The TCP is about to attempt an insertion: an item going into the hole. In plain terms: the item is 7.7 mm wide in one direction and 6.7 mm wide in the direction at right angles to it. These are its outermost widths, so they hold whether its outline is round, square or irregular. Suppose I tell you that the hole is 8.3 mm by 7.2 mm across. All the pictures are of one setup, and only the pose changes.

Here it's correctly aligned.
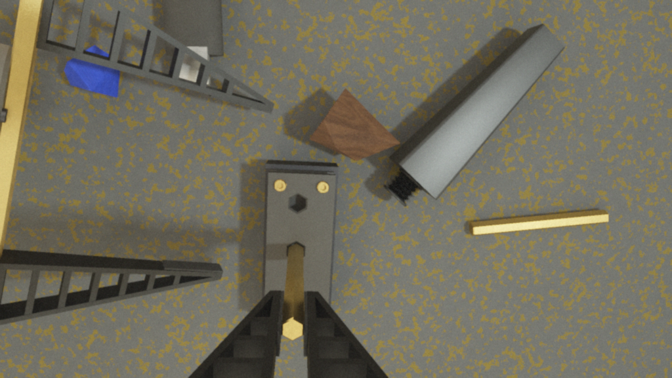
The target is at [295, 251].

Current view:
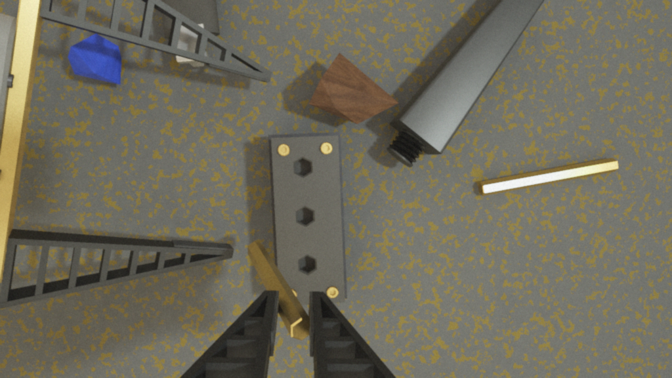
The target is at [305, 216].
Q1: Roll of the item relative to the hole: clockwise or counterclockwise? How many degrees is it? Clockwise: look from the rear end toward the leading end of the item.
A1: clockwise, 1°
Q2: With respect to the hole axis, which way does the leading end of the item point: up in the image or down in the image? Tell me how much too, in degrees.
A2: up, 9°
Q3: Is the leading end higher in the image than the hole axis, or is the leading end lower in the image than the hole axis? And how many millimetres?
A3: lower, 14.3 mm

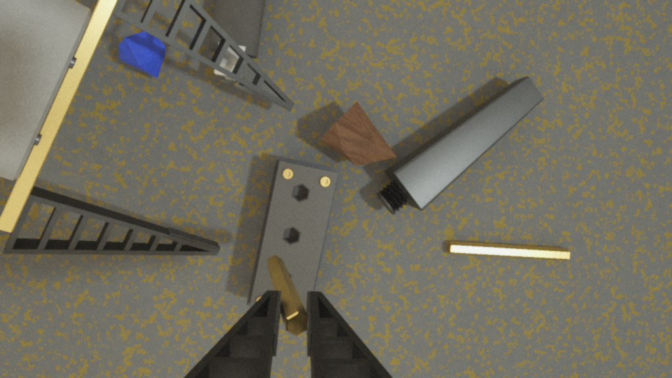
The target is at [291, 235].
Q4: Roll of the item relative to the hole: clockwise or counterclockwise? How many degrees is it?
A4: counterclockwise, 9°
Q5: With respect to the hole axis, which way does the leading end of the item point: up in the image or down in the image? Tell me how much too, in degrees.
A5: up, 2°
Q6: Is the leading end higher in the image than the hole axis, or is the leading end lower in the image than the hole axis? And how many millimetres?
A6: lower, 8.5 mm

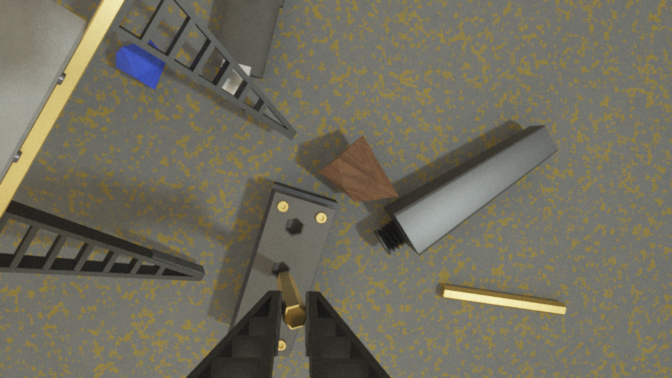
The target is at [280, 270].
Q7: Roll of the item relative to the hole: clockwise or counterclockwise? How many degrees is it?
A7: 0°
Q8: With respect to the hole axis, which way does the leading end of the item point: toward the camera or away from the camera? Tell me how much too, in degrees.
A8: away, 8°
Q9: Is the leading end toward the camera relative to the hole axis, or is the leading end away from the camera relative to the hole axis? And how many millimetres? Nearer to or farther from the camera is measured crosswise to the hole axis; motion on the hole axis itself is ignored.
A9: away, 0.5 mm

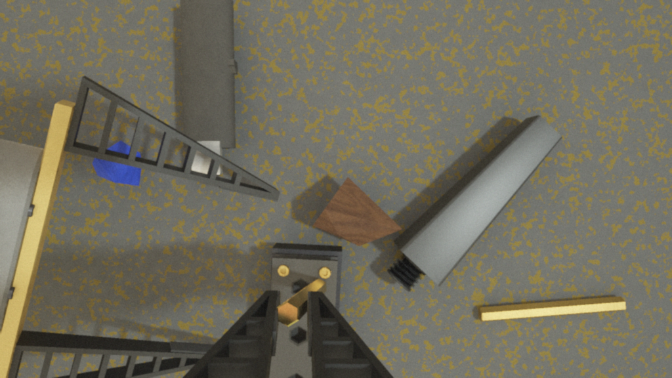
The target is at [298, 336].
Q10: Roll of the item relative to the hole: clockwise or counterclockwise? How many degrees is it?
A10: counterclockwise, 5°
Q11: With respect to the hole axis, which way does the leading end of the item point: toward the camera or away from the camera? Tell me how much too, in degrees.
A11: away, 8°
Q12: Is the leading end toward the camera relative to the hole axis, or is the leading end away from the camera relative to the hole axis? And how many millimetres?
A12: toward, 25.0 mm

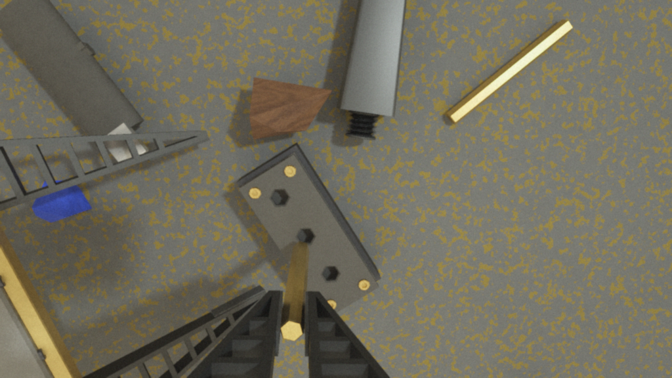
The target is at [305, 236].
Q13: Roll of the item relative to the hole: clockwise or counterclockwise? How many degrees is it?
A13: clockwise, 19°
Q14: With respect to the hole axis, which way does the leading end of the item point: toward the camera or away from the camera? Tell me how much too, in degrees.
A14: toward, 1°
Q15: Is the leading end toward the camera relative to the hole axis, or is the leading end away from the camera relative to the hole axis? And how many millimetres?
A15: away, 3.5 mm

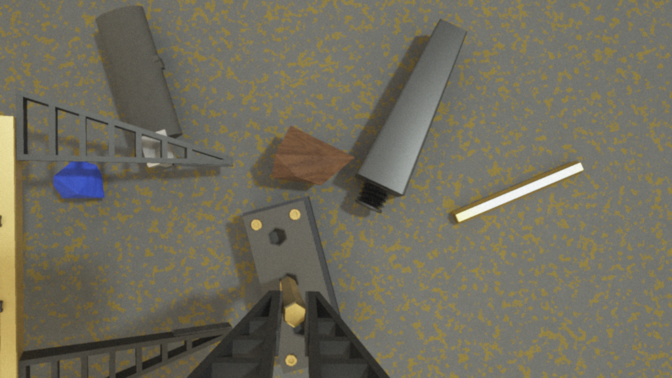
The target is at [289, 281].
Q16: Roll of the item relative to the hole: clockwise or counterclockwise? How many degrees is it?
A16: clockwise, 17°
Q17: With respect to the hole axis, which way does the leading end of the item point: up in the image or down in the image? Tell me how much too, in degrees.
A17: down, 2°
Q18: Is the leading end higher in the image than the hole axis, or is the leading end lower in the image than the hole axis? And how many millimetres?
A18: higher, 0.1 mm

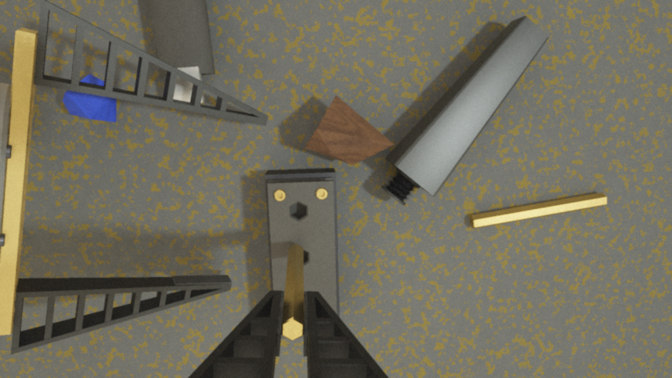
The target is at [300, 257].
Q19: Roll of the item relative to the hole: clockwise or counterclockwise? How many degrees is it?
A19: clockwise, 5°
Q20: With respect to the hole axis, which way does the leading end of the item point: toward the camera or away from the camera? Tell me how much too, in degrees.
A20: 0°
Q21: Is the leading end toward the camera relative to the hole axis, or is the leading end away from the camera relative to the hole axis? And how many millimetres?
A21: toward, 4.6 mm
